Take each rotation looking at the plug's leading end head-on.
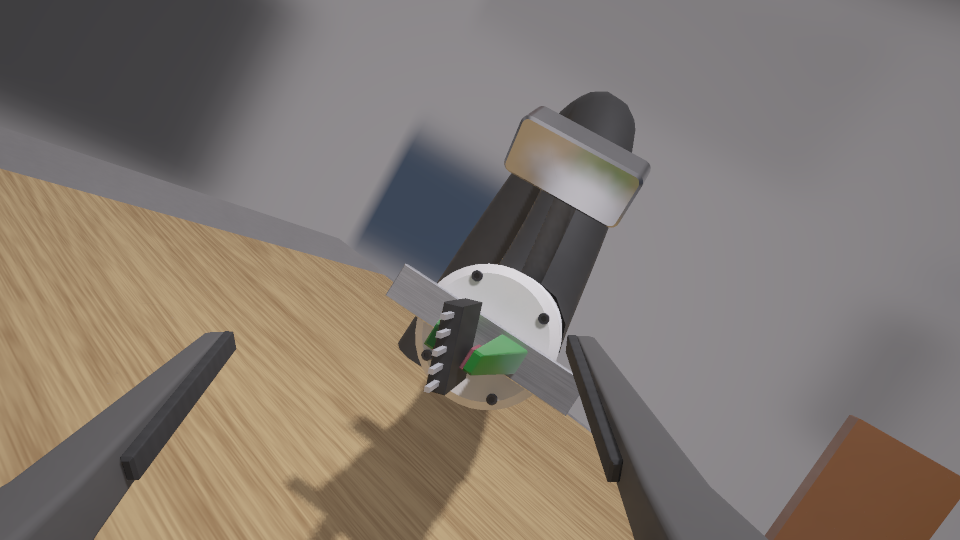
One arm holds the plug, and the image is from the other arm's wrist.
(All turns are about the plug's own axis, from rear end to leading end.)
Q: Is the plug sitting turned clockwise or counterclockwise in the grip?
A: counterclockwise
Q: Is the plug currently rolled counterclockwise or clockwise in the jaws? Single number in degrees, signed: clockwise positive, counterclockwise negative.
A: -19
